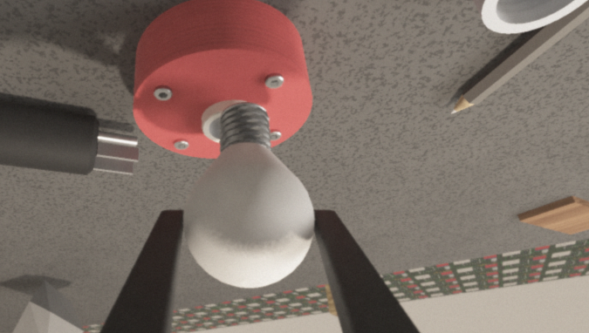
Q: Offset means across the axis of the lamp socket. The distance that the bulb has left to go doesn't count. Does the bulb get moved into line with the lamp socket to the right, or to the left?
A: left
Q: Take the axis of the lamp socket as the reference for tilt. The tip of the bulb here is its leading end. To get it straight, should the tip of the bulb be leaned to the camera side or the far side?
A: Lean it 5° to the camera side.
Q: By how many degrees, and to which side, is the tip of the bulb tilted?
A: 3° to the right
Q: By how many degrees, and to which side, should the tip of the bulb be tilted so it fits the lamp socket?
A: 3° to the left
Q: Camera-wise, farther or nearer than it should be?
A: Nearer
